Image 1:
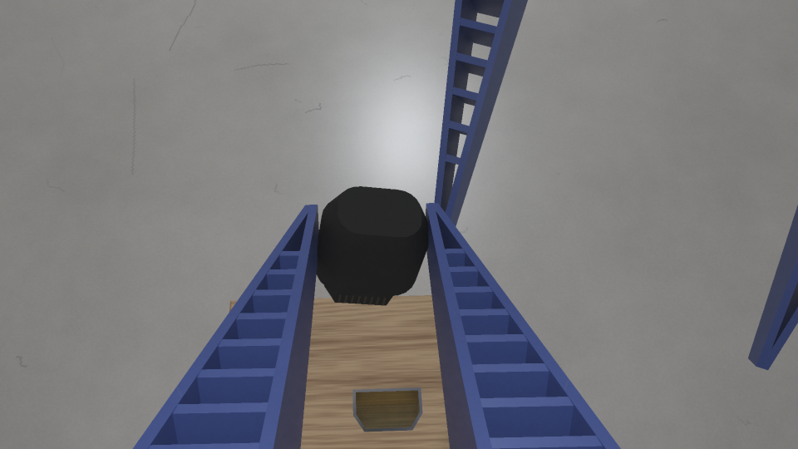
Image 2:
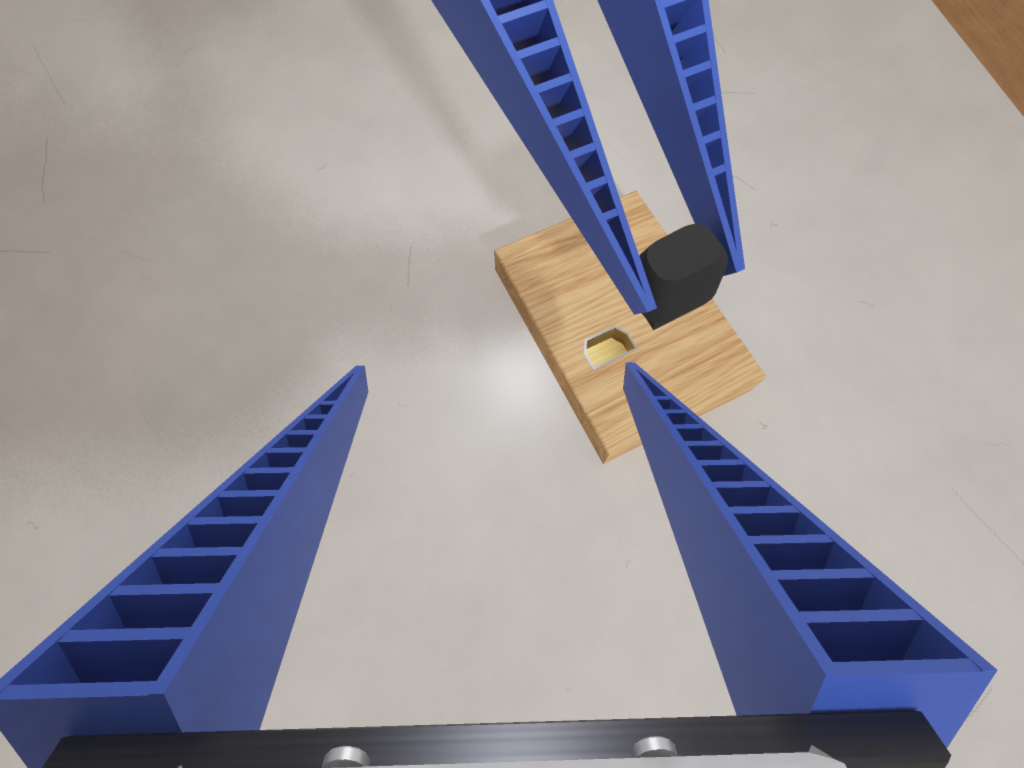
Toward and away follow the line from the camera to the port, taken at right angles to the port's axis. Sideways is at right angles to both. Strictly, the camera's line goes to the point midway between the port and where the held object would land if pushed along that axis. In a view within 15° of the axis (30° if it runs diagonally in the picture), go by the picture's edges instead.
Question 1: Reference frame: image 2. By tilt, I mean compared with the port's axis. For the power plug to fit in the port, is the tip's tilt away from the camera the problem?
Yes
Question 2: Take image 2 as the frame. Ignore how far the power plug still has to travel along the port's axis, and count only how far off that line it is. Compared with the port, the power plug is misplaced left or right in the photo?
Right
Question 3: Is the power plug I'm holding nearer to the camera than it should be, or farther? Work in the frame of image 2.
It's nearer than it should be.
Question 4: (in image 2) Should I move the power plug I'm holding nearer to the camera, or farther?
I should move it farther.
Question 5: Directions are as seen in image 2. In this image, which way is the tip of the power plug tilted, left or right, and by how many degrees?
Right, 6 degrees
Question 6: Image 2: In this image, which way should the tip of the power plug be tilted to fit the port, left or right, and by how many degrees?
Left, 6 degrees
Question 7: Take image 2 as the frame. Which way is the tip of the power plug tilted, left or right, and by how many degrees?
Right, 6 degrees
